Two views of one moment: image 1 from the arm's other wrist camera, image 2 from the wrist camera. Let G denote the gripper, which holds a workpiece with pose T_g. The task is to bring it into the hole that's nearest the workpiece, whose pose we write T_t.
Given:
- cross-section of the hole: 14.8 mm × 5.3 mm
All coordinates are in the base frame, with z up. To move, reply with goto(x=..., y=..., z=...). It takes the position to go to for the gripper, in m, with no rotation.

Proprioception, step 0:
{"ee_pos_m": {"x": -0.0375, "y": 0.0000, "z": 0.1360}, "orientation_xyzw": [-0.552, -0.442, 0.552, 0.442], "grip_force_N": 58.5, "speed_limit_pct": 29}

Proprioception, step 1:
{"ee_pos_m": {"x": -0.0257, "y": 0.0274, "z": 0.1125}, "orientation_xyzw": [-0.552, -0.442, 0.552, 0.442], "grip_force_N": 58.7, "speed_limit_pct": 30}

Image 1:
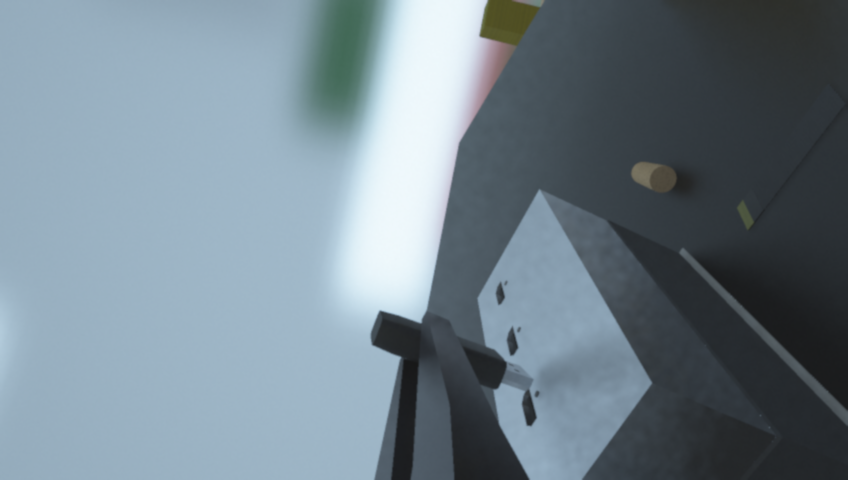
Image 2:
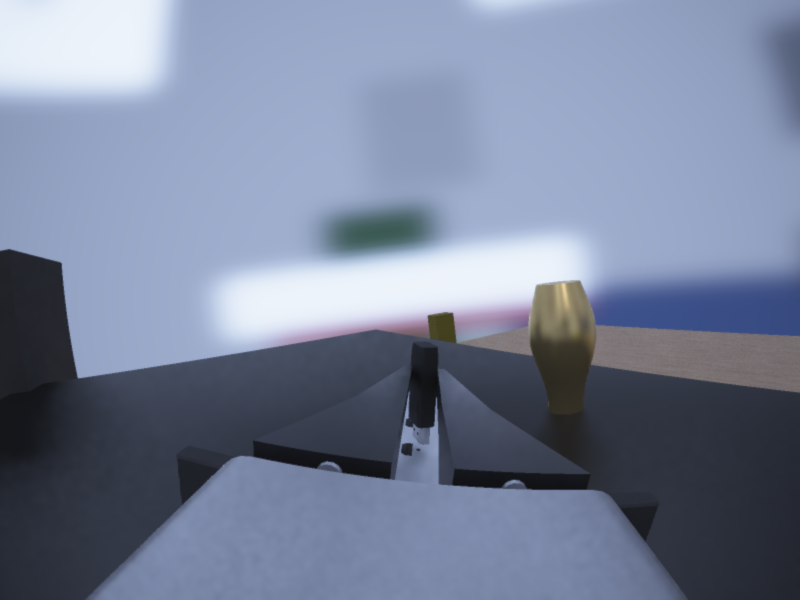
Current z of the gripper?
0.1125 m
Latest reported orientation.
[-0.552, -0.442, 0.552, 0.442]
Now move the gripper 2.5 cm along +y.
goto(x=-0.0257, y=0.0524, z=0.1125)
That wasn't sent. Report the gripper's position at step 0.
{"x": -0.0375, "y": 0.0000, "z": 0.1360}
